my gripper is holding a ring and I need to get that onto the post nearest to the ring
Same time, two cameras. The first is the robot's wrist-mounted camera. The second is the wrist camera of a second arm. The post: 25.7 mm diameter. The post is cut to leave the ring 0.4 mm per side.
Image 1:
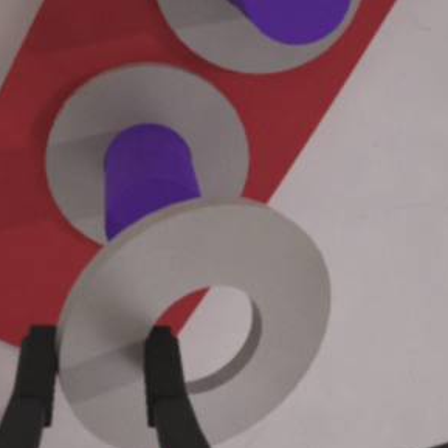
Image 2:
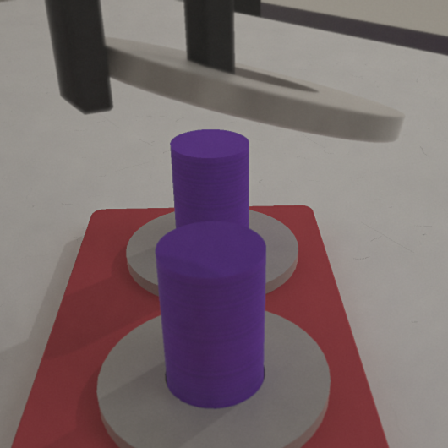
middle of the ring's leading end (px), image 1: (196, 330)
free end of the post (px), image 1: (156, 225)
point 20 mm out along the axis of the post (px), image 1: (161, 267)
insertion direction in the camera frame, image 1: [-0.02, -0.45, 0.89]
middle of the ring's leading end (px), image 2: (248, 99)
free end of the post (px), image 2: (211, 247)
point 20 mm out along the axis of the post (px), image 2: (208, 167)
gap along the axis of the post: 36 mm
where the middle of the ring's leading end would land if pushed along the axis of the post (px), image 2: (248, 252)
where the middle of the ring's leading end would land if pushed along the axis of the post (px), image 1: (180, 246)

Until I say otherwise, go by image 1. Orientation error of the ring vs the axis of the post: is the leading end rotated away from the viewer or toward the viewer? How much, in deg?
away, 0.1°

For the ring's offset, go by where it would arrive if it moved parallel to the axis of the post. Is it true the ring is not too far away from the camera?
No

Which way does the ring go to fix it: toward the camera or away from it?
Toward the camera, 7 mm.

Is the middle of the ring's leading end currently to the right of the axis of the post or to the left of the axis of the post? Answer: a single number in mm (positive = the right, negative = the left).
5

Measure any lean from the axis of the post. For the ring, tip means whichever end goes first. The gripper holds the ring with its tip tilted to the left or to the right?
The tip is tilted to the left.

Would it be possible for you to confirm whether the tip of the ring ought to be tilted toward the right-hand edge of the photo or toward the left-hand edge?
It ought to be tilted toward the right-hand edge.

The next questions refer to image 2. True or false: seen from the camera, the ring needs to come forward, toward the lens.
False
